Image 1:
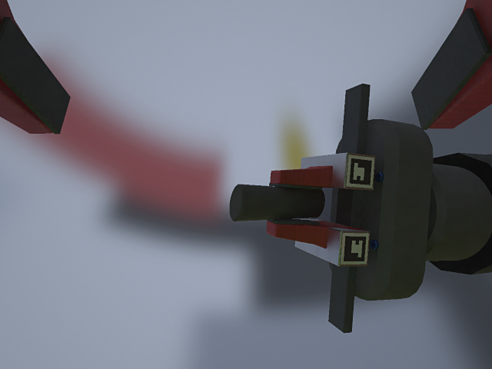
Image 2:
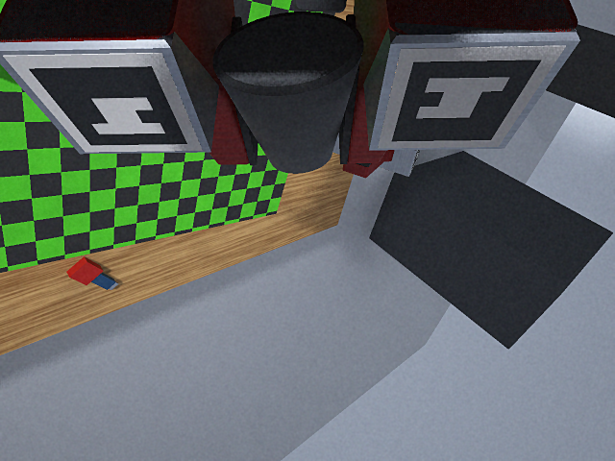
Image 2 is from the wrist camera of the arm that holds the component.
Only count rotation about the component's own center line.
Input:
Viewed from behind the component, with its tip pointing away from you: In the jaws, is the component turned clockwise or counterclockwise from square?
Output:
Counterclockwise

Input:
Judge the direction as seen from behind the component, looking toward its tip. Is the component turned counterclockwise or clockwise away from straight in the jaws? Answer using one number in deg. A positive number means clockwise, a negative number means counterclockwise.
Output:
-8
